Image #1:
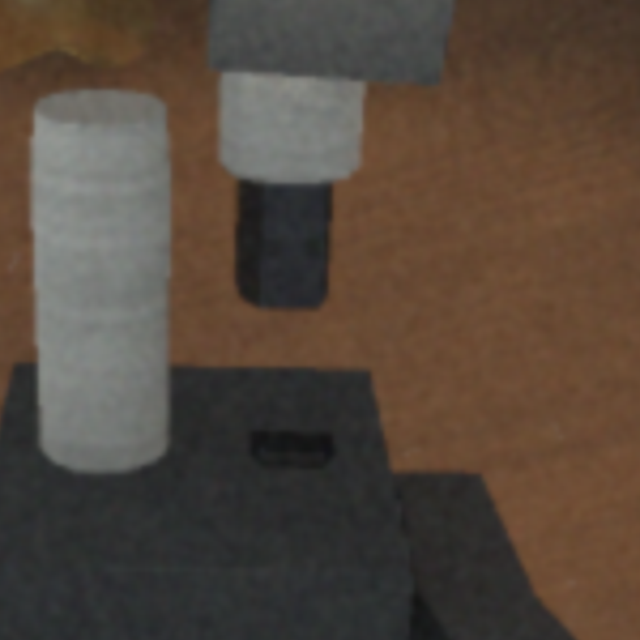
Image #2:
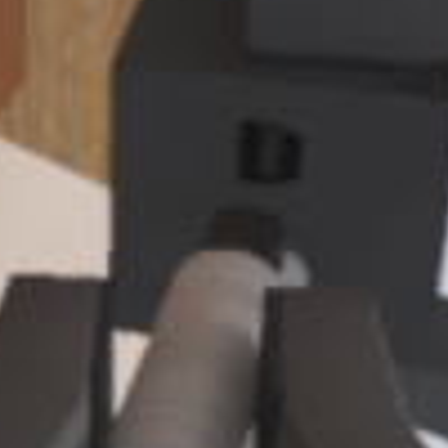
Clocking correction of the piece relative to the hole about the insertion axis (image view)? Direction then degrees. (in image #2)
CW 8 deg
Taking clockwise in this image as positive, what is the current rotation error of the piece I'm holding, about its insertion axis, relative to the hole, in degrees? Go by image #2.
-8°
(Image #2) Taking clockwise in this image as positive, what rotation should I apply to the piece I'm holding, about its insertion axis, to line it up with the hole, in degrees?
+8°
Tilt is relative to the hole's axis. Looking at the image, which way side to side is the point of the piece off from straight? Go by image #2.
Right
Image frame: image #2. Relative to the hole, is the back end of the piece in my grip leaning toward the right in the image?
No
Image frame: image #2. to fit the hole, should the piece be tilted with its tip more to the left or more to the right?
left
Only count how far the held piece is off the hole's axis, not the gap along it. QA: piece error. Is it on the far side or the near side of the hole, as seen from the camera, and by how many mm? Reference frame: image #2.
Far side, 1.6 mm
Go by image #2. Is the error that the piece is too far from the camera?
Yes
